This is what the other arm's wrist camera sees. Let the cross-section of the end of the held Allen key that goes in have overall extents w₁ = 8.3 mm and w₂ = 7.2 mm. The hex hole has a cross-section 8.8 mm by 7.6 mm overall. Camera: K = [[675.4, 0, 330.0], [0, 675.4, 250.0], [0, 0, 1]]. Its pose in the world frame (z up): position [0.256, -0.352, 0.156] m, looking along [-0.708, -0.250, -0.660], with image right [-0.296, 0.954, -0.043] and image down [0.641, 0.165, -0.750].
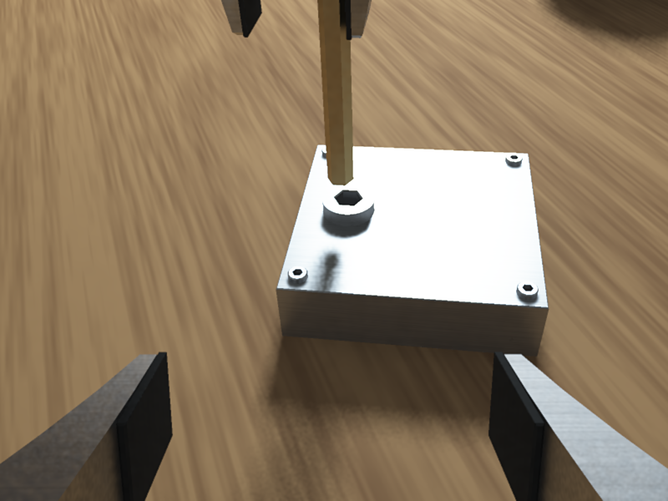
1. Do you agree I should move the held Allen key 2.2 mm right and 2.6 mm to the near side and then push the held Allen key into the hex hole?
Not yet. That move goes the wrong way. Shift the held Allen key 2.2 mm right and 2.6 mm to the far side. Then slide it straight in.
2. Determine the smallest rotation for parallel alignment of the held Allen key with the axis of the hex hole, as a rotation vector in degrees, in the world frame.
[0, 0, 0]
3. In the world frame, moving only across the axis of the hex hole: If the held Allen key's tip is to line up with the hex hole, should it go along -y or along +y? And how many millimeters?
1.4 mm +y
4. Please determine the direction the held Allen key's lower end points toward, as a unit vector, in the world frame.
[0.00, 0.00, -1.00]
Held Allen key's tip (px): (340, 179)
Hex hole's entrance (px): (348, 197)
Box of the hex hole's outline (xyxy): [335, 190, 361, 205]
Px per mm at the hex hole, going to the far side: 1.9
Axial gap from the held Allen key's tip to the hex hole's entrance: 8.9 mm
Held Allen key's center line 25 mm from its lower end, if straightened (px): (337, 107)
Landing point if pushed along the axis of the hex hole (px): (341, 202)
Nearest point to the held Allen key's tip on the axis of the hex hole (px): (347, 174)
